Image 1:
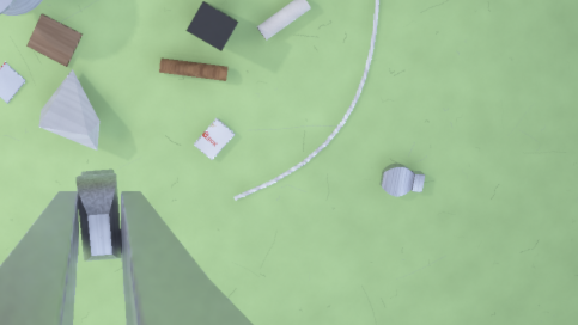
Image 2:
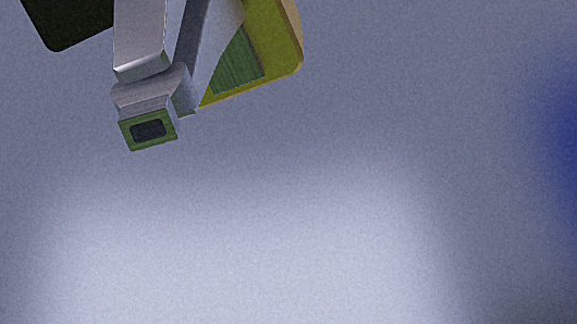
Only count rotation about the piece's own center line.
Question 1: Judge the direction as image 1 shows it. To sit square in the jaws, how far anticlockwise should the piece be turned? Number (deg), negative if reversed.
-5

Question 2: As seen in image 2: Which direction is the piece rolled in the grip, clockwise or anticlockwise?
clockwise

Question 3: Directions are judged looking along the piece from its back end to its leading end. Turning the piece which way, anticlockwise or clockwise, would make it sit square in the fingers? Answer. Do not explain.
clockwise

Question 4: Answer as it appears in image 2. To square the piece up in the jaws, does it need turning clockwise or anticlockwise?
anticlockwise
